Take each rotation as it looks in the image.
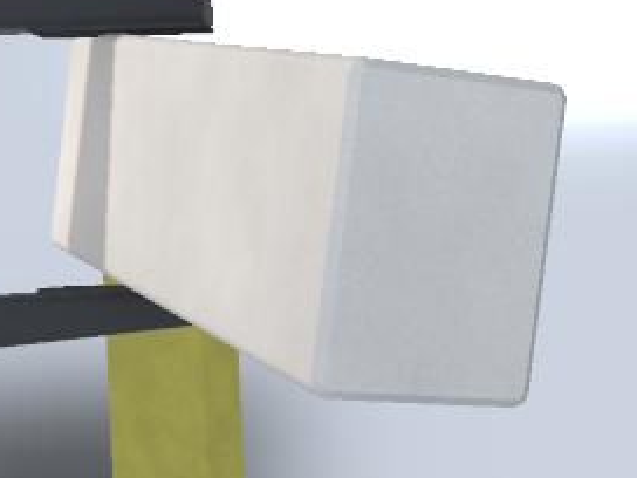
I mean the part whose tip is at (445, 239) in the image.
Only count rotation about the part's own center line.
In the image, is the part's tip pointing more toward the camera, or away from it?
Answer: toward
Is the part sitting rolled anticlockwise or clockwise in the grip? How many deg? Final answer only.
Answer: 7° clockwise
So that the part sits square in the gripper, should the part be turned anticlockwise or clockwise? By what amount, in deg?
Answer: 7° anticlockwise
